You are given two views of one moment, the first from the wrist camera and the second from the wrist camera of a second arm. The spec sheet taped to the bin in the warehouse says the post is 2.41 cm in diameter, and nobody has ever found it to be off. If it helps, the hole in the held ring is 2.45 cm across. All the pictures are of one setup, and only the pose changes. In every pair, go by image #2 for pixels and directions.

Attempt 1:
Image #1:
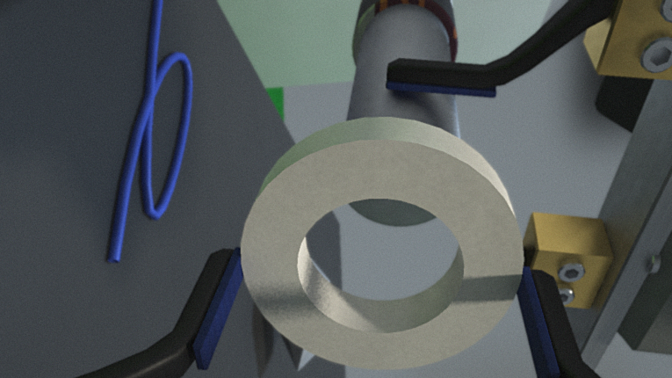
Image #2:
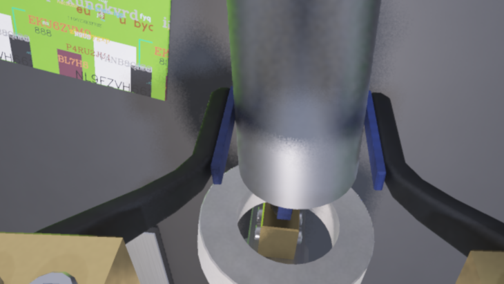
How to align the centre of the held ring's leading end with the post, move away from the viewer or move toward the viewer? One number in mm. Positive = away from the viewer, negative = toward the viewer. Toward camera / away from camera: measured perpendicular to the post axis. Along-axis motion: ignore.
-2.7

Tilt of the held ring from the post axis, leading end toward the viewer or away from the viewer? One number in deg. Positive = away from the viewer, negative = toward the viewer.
0
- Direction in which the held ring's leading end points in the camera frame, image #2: [0.16, -0.83, -0.54]
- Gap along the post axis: 20.4 mm

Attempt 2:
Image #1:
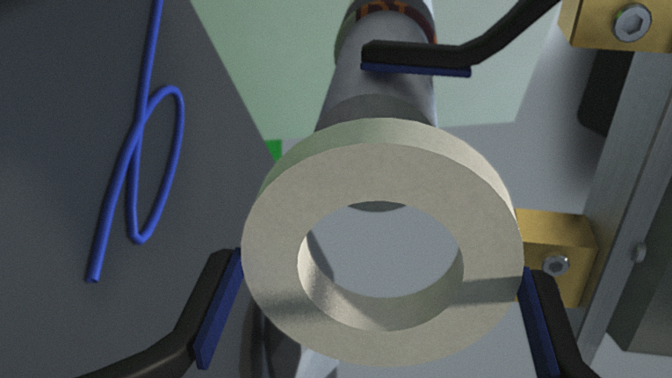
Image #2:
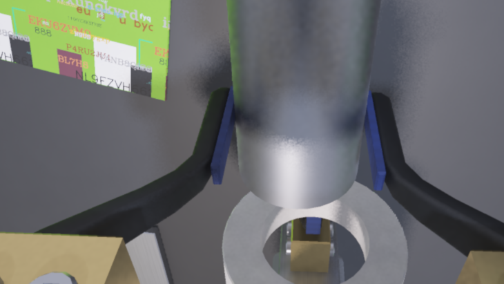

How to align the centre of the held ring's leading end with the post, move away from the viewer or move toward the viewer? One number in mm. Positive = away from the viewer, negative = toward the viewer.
+2.3

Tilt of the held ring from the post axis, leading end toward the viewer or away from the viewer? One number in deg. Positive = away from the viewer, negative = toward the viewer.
0
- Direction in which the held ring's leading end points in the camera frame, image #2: [0.02, -0.83, -0.55]
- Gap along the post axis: 20.2 mm
